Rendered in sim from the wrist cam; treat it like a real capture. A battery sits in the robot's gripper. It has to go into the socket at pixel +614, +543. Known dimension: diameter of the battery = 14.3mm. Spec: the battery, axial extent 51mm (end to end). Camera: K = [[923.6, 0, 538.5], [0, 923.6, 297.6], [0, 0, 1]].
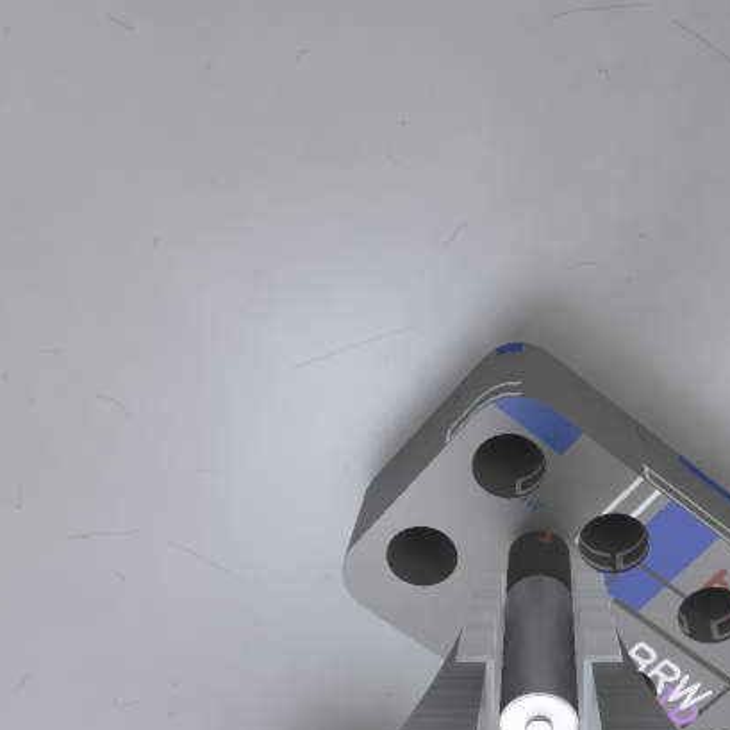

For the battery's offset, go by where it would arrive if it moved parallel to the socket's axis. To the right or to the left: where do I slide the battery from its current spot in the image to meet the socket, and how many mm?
To the right, 17 mm
